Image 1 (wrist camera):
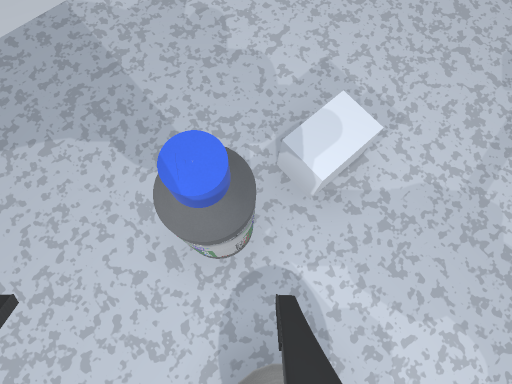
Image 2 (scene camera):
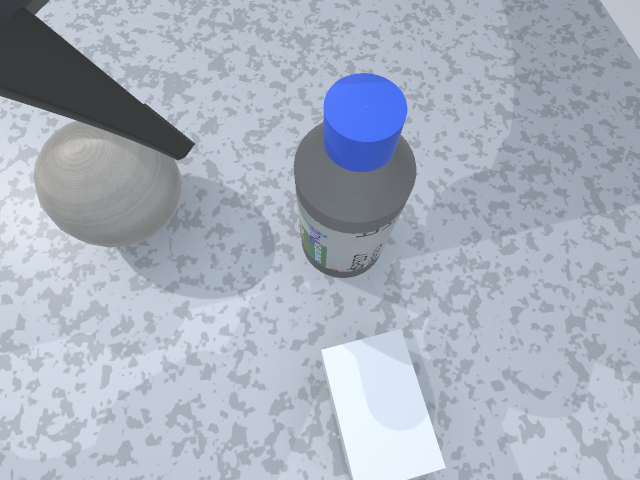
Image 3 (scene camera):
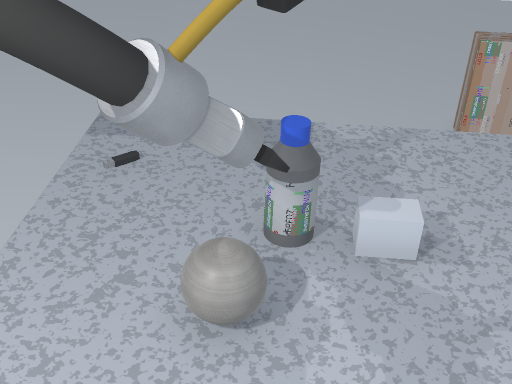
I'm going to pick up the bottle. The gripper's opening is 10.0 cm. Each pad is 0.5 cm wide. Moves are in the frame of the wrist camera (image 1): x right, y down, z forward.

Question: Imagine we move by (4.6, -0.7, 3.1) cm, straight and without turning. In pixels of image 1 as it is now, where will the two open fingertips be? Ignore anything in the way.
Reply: (159, 262) and (365, 263)

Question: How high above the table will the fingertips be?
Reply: 8.6 cm

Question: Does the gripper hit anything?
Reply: No.

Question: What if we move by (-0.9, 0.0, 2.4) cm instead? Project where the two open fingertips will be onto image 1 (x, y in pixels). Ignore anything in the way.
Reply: (36, 281) and (253, 281)

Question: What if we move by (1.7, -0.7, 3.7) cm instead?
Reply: (104, 260) and (303, 260)
